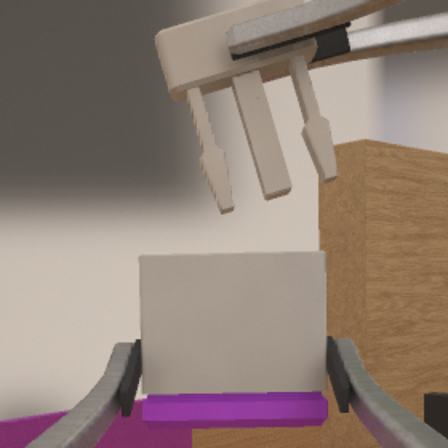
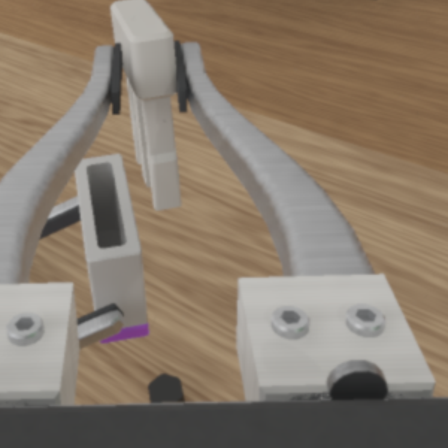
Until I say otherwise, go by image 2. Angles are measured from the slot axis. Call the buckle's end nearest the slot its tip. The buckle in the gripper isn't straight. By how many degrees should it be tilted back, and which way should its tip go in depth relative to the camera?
15°, tip away from the camera

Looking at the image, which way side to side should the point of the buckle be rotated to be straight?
Left

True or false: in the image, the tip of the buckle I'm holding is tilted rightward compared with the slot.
True

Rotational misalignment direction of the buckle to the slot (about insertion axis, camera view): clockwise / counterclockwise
counterclockwise

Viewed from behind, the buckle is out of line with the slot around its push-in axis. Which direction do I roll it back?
Clockwise

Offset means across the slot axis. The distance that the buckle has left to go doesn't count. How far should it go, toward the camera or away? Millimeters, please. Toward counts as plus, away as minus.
-10.1 mm

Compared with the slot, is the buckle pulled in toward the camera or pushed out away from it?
Pulled in

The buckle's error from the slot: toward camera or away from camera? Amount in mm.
Toward camera, 10.1 mm.

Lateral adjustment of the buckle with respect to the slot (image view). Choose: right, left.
Left

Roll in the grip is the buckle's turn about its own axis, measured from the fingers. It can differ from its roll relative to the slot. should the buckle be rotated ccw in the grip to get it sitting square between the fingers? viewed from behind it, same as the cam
no

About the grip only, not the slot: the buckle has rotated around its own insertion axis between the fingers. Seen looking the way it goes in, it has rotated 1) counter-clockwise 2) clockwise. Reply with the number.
1

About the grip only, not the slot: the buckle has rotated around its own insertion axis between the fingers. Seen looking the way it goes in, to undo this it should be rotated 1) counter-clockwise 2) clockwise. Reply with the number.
2
